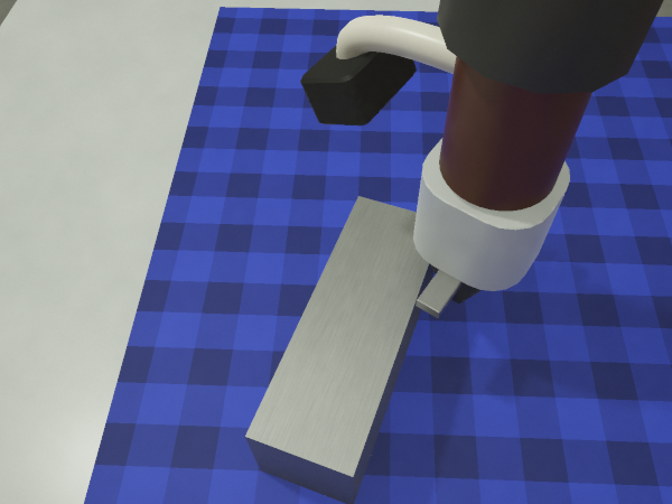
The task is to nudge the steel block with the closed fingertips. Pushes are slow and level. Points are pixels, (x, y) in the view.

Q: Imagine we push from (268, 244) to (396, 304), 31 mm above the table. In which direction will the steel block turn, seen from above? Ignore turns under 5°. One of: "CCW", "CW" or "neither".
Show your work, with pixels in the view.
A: In the view, it goes mostly right.
The center of mass is at (356, 340).
The push's line passes above the center of mass.
Pushing right, above the center of mass, turns it clockwise.
Answer: CW
